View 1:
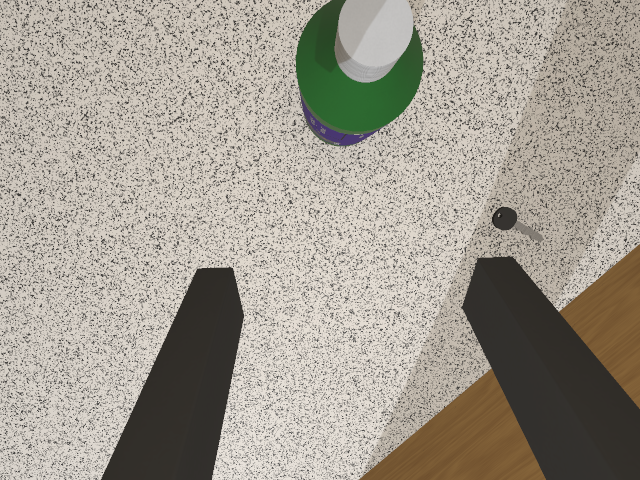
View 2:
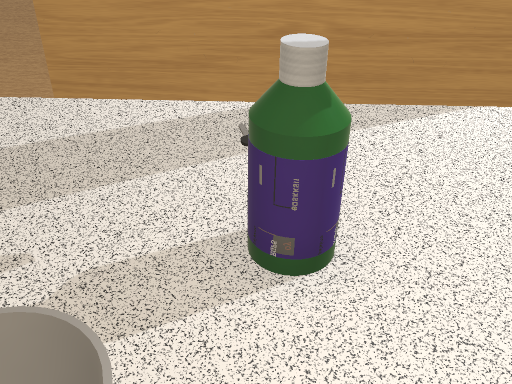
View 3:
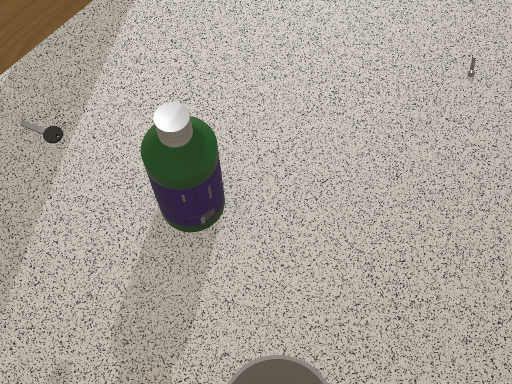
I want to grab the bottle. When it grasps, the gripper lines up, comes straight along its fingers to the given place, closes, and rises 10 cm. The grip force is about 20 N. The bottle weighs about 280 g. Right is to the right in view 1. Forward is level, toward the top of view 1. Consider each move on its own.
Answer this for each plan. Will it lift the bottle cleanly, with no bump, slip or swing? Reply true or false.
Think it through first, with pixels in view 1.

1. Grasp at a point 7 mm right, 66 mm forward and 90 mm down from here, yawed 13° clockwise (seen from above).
Open fingertips: [286, 90] and [412, 116]
Their height above the table: 111 mm
Way in: clear.
The fingers overlap it by 12 mm from their tips.
They meet a corner or a slope.
That's too steep for friction to hold.
Answer: false

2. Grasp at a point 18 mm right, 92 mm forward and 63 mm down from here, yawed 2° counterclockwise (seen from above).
Open fingertips: [305, 29] and [463, 18]
Their height above the table: 138 mm
Way in: clear.
The fingers overlap it by 21 mm from their tips.
Width at the pads: 28 mm
Once gripped, the pads press on it head-on.
Weight: about 280 g
Center of mass: [350, 86]
The pads can hold that.
Answer: true
